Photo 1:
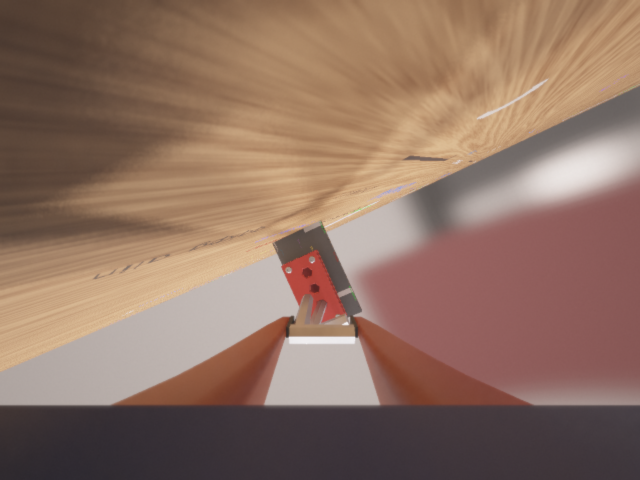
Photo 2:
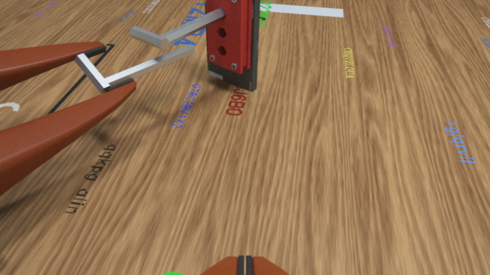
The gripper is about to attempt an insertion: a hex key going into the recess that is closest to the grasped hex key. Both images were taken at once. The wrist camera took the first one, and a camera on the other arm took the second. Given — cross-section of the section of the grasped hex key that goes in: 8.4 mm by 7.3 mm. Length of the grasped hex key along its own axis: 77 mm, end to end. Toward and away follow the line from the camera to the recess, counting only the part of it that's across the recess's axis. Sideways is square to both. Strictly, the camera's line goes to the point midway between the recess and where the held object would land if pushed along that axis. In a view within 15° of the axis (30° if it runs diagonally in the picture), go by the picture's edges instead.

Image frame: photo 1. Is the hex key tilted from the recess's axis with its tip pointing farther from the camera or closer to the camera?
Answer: Farther
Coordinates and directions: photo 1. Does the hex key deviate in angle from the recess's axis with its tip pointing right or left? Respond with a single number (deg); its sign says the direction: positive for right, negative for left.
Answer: -4
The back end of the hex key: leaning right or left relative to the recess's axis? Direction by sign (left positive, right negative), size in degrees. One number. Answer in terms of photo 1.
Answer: -4
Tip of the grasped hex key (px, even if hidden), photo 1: (307,298)
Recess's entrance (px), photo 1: (314,288)
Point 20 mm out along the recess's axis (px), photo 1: (310,294)
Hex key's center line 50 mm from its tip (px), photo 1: (302,319)
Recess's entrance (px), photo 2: (221,33)
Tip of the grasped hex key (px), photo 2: (191,49)
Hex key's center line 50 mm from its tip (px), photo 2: (133,73)
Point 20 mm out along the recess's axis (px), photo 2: (204,41)
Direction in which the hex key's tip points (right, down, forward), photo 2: [0.69, -0.44, 0.57]
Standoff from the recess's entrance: 33 mm
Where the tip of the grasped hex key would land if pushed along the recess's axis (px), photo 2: (221,33)
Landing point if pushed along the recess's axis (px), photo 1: (314,288)
